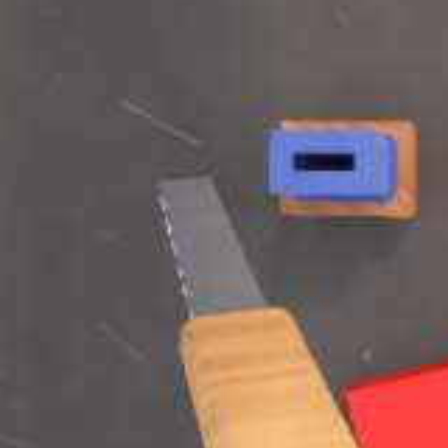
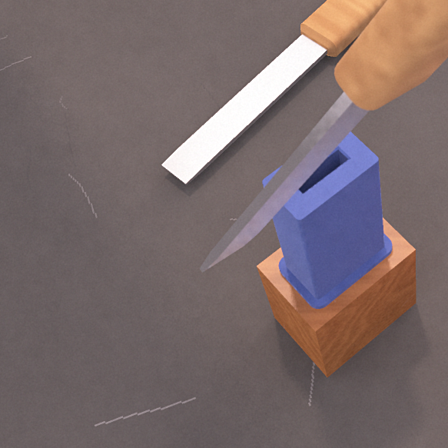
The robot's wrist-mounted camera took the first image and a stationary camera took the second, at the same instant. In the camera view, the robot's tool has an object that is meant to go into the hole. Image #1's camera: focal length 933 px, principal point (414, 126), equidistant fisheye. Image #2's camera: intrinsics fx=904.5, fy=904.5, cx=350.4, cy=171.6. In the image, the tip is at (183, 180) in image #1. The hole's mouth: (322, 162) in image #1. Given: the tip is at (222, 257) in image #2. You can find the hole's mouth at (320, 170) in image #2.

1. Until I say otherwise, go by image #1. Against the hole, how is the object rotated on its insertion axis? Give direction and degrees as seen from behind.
Anticlockwise 2°

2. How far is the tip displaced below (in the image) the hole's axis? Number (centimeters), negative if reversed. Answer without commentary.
+0.43

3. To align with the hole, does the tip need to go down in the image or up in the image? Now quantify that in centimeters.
up, 0.43 cm

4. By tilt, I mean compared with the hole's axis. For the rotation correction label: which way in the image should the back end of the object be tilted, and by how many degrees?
Left, 22°

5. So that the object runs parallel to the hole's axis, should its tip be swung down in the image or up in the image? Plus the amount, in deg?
down, 20 degrees

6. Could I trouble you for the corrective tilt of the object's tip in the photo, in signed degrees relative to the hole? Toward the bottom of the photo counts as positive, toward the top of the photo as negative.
+20°

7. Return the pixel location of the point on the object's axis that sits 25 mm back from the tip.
(197, 222)

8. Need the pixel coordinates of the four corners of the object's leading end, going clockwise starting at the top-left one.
(157, 180), (209, 176), (210, 180), (157, 185)

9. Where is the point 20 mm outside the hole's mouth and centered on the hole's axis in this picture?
(309, 158)

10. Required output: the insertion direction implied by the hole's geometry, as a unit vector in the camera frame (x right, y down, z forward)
[0.04, 0.08, 1.00]

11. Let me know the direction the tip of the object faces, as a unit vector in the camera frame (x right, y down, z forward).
[-0.34, -0.27, 0.90]

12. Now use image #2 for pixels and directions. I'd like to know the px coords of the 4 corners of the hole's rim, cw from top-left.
(292, 182), (338, 148), (348, 158), (302, 193)

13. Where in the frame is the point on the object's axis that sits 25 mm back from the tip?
(266, 206)

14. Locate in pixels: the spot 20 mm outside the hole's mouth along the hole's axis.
(311, 119)

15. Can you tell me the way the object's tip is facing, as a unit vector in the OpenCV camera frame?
[-0.44, 0.46, 0.77]

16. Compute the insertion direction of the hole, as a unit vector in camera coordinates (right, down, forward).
[0.06, 0.52, 0.85]

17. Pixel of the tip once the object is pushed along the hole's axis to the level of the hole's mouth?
(225, 265)

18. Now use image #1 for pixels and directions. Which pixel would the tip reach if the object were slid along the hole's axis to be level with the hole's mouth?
(188, 181)
